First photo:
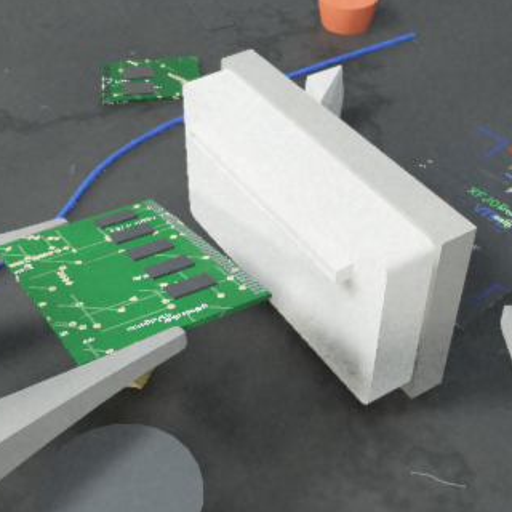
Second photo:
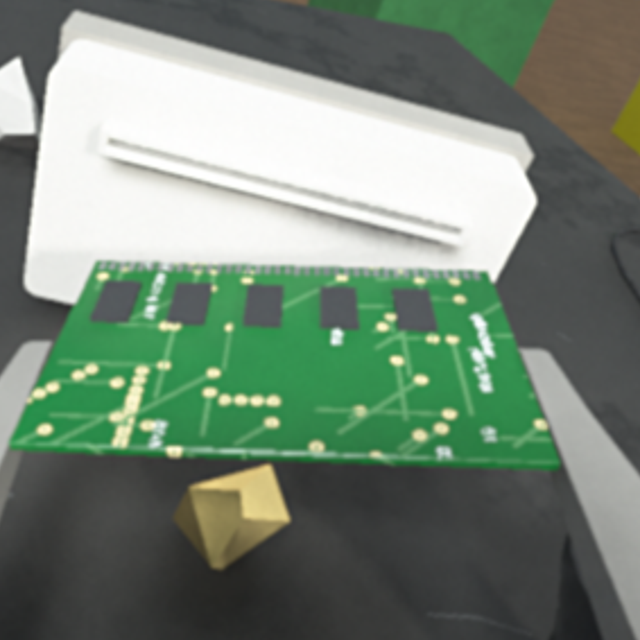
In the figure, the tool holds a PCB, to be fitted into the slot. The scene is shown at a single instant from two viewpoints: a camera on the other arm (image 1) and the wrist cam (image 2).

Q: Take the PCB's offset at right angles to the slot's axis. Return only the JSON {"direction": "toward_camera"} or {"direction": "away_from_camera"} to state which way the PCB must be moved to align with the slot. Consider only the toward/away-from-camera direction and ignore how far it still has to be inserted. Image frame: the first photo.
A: {"direction": "toward_camera"}
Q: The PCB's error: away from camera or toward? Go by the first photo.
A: Away from the camera.
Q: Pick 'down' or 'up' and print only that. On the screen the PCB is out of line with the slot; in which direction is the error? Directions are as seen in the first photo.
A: down
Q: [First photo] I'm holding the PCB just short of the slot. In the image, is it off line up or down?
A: down
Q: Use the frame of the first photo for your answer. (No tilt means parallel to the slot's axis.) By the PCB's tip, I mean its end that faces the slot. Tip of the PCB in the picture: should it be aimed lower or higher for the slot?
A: higher
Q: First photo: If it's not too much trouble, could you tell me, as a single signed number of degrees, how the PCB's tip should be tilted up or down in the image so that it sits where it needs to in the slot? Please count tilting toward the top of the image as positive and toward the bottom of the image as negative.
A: +4°
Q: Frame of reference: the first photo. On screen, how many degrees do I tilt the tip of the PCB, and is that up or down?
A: 4°, up
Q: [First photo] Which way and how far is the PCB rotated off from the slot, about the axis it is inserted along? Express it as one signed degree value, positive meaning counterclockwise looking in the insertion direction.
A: +15°
